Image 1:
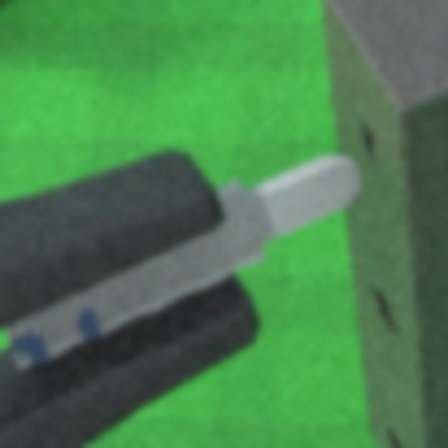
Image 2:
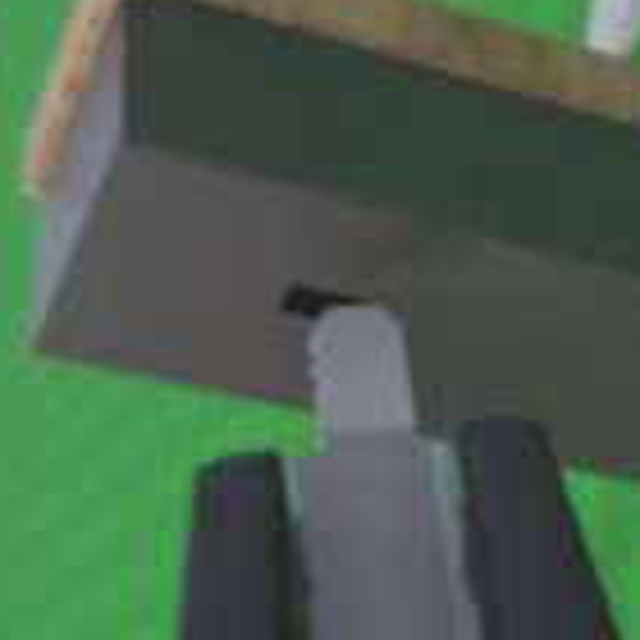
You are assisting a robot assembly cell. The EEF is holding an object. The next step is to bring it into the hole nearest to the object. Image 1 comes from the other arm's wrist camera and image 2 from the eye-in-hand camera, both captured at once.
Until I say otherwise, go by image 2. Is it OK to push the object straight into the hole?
No. Turn the object 23.7° clockwise, as seen from its back end. Shift the object 1.4 mm left and 1.7 mm farther from the camera. Then push it straight in.

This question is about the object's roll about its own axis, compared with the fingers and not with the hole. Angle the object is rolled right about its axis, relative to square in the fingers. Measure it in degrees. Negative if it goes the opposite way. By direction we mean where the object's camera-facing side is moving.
3.9
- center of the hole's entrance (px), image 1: (368, 142)
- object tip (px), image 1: (356, 171)
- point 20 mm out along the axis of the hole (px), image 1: (181, 226)
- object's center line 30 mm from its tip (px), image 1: (69, 301)
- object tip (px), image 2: (352, 313)
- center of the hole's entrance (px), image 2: (327, 307)
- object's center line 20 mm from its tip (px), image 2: (389, 605)
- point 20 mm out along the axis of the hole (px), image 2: (358, 588)
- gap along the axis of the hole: 2.5 mm
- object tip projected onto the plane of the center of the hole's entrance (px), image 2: (348, 282)
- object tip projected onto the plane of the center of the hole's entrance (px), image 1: (379, 161)
